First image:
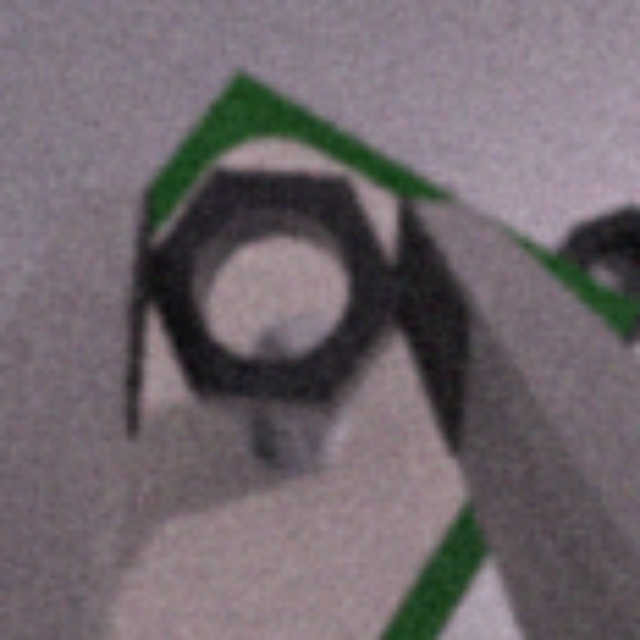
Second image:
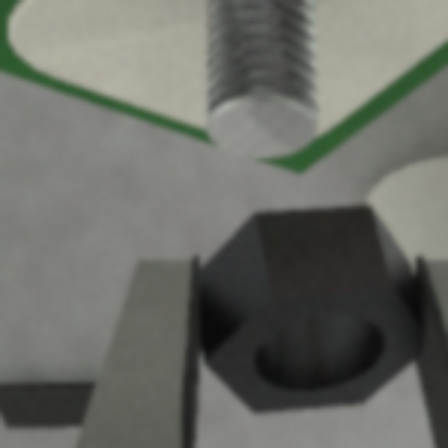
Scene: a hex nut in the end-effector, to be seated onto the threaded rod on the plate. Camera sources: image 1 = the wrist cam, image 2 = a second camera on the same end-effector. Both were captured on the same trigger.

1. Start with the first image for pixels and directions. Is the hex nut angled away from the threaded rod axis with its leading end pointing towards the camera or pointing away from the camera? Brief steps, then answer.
Leading end at [280, 307]
10 mm back along its center line: [269, 283]
If it were straight, that would be at [289, 263]
The difference has a component of 22.9 px towards the camera
At about 11.22 px/mm, that's 22.9 / 11.22 = 2.0 mm
Its back end leans asin(2.0 / 10) = 12° that way, so its leading end points away from the camera
Final answer: away
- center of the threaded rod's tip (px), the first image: [306, 367]
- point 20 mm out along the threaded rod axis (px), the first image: [328, 291]
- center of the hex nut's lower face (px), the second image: [301, 268]
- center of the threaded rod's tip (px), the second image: [262, 130]
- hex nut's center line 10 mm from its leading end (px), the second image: [319, 352]
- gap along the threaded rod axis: 16.0 mm
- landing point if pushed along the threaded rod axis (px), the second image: [299, 130]
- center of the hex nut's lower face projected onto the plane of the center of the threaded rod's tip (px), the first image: [267, 366]
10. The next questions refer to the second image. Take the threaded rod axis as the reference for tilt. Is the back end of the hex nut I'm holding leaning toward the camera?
Yes.
